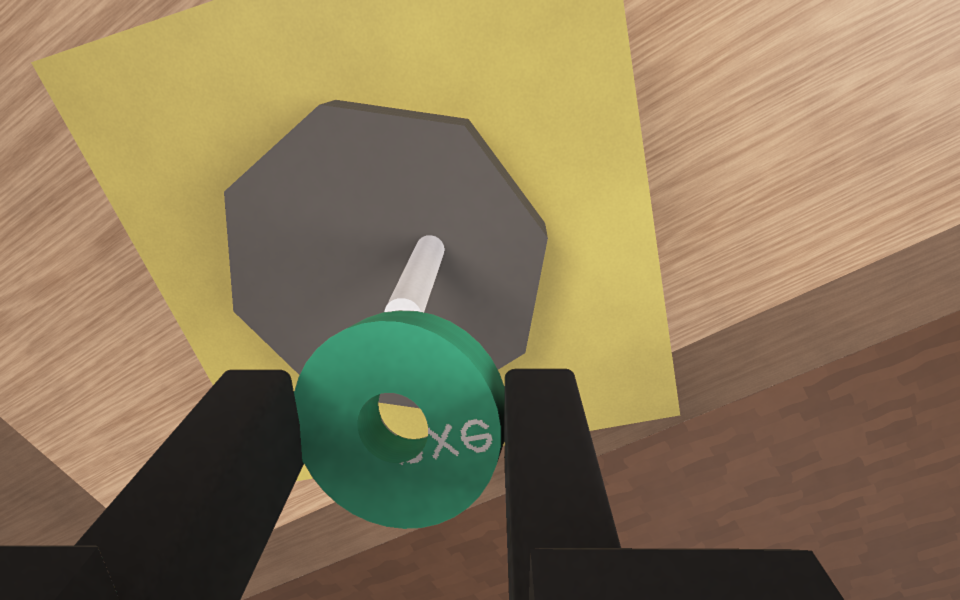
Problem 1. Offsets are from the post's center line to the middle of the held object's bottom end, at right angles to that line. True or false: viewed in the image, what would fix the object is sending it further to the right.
False

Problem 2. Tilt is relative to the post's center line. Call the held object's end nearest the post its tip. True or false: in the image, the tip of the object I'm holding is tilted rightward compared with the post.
True

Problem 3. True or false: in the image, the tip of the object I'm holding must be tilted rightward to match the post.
False

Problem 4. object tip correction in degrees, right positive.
-12

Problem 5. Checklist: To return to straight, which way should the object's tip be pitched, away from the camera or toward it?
The tip should be pitched 12° toward the camera.

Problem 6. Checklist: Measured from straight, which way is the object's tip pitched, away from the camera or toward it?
The tip is pitched 12° away from the camera.

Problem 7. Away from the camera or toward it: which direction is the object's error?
Toward the camera.

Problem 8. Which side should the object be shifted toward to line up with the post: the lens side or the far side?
the far side
